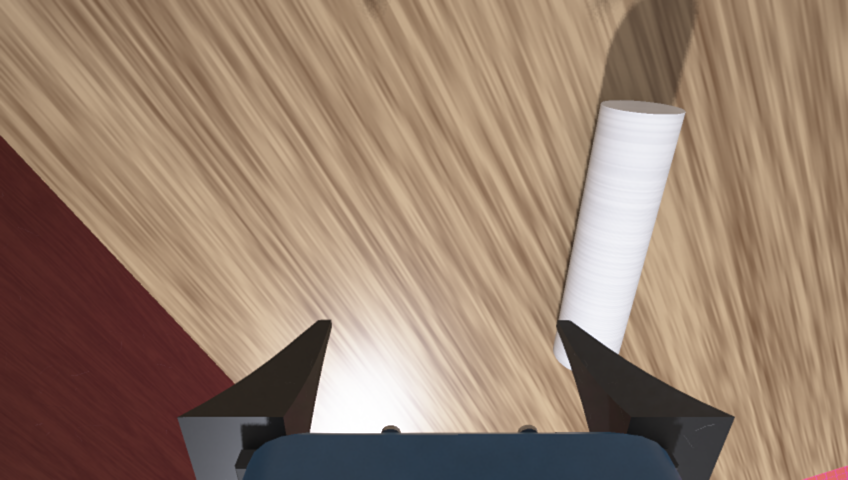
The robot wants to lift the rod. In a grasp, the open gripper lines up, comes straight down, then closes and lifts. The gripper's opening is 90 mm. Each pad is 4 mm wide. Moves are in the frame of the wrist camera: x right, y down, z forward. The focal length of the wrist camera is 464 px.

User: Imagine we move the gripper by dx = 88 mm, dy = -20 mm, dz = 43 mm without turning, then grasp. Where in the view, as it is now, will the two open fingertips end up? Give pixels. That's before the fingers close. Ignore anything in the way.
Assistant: [529, 266] and [711, 266]

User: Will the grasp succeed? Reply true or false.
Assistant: false

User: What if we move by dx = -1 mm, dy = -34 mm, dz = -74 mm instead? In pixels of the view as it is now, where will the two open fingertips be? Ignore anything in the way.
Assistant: [263, 236] and [638, 237]

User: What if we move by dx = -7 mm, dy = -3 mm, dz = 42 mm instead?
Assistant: [335, 300] and [518, 301]
